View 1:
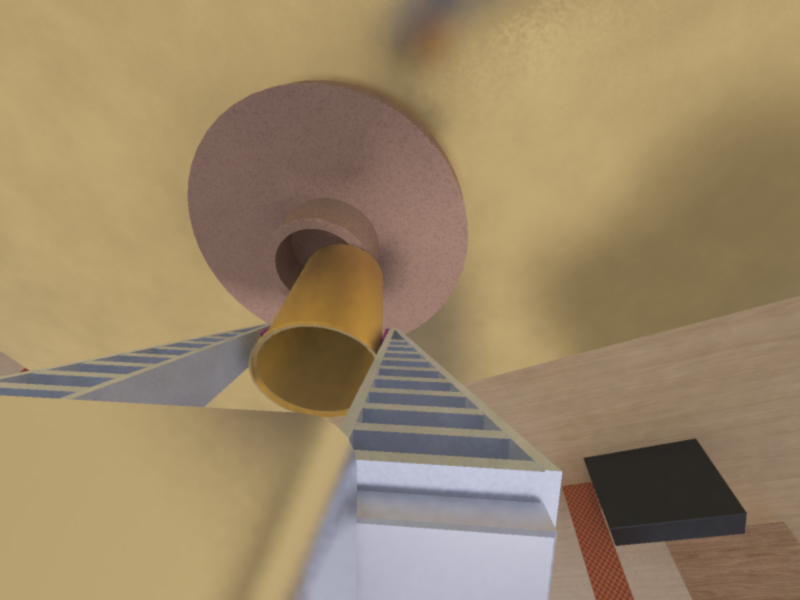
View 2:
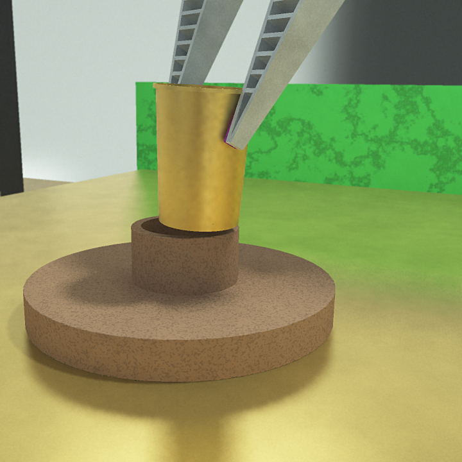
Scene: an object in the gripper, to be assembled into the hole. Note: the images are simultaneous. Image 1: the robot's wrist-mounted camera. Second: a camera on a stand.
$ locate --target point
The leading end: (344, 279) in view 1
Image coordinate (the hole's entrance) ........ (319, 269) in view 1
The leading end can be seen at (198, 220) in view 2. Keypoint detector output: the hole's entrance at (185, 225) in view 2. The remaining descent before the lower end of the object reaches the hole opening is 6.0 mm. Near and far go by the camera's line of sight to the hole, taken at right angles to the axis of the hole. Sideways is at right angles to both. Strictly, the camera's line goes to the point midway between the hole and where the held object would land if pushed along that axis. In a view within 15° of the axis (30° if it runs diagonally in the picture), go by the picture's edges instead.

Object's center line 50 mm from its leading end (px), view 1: (328, 337)
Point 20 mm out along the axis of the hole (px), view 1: (309, 288)
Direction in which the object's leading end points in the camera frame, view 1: [0.02, -0.58, 0.81]
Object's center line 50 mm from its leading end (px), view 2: (203, 131)
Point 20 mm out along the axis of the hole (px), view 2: (185, 191)
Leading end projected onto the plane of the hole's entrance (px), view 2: (198, 230)
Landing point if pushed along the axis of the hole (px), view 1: (346, 274)

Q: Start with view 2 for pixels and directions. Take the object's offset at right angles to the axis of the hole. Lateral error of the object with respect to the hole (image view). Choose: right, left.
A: Right

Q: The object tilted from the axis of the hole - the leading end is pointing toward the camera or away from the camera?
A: Away

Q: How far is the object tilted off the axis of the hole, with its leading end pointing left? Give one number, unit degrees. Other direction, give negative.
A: 2

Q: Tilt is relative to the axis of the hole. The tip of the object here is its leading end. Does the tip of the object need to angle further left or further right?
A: Further right

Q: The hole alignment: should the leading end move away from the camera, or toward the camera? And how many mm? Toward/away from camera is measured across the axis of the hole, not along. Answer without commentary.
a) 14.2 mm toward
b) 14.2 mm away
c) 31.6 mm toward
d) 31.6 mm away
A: b

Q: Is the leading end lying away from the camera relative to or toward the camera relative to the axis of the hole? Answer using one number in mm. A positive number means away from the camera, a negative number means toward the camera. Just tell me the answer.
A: -14.2

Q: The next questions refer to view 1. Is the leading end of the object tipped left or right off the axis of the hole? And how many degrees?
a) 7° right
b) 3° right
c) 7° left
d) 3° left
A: d

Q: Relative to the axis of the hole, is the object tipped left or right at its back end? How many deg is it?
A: Right, 3°
